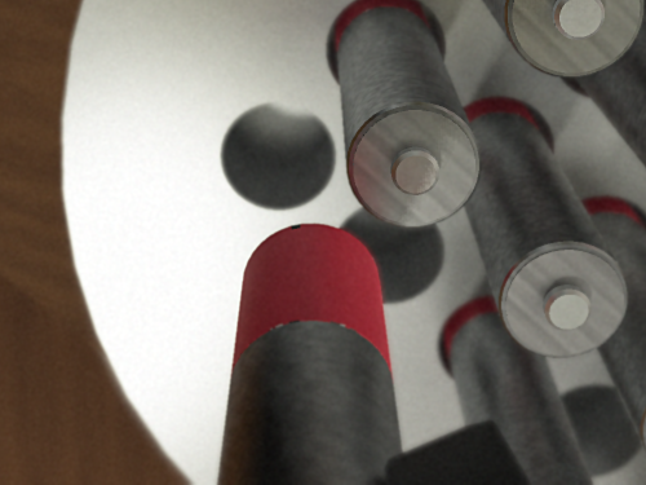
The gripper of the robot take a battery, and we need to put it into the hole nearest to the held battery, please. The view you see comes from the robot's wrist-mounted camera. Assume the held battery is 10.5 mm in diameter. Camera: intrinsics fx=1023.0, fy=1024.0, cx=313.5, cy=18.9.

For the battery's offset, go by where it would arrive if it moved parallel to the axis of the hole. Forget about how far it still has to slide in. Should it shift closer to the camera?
No

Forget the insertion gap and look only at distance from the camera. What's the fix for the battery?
Move it away from the camera.

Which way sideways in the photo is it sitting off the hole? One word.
right

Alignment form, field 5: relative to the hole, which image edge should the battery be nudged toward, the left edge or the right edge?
Left edge
